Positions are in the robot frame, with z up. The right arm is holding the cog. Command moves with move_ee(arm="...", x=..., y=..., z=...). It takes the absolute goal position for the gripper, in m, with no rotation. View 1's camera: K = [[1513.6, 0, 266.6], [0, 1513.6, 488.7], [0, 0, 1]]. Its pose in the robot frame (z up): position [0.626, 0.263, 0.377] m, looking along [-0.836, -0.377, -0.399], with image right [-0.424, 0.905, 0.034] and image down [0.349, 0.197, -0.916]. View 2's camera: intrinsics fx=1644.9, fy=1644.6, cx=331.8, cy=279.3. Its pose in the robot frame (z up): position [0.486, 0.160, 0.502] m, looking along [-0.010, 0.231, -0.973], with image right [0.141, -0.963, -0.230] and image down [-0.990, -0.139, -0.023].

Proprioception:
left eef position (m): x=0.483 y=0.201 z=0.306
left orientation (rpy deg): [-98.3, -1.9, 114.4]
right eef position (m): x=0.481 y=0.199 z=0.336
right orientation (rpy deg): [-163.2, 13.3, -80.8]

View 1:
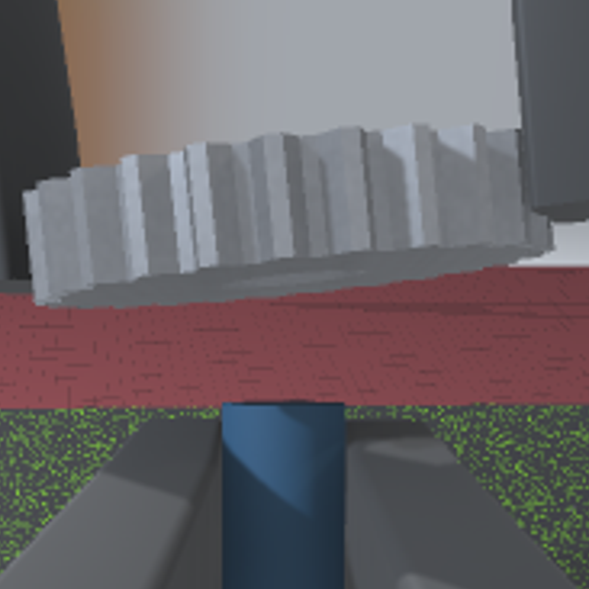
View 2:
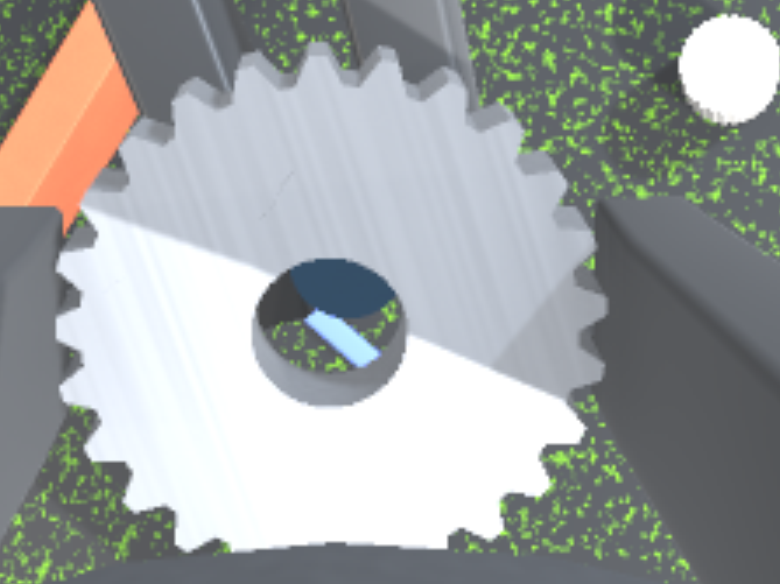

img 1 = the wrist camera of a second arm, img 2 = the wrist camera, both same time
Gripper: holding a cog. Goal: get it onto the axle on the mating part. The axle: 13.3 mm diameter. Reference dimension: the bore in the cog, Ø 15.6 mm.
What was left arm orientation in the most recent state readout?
[-98.3, -1.9, 114.4]
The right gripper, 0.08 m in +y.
move_ee(arm="right", x=0.481, y=0.279, z=0.336)
